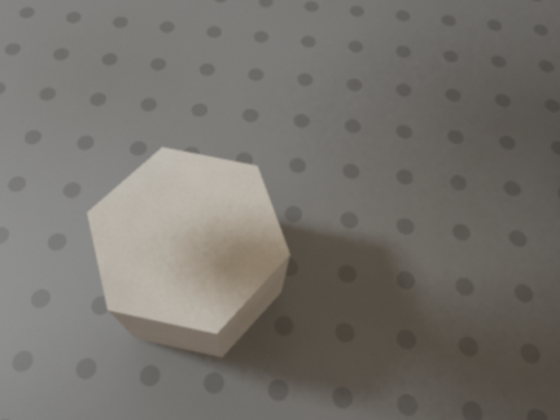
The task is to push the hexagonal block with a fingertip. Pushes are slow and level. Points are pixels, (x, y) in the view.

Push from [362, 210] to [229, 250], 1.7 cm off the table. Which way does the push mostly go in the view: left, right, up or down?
left

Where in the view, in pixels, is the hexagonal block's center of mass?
[193, 256]

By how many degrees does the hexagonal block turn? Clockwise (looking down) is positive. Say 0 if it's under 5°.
0
